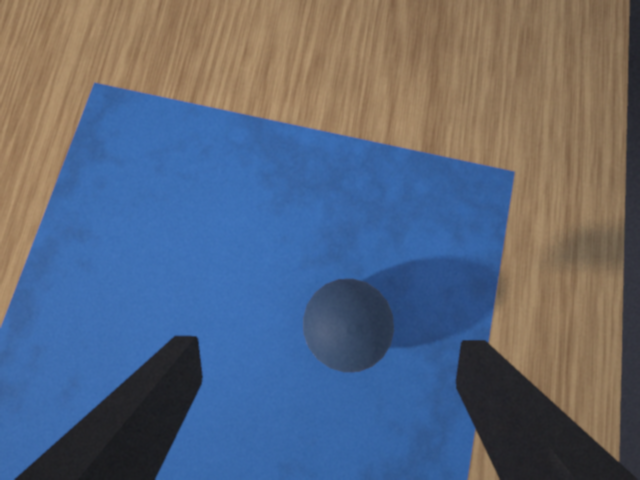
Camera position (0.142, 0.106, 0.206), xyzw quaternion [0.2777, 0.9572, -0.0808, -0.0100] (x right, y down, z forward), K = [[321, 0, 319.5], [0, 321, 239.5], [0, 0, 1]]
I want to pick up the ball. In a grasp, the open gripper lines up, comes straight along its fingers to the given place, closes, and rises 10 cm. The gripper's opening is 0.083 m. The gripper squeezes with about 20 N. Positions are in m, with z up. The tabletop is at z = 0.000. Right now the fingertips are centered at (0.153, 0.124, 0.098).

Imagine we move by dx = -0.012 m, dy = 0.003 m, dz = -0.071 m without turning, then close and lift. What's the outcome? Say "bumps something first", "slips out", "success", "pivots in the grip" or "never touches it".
success
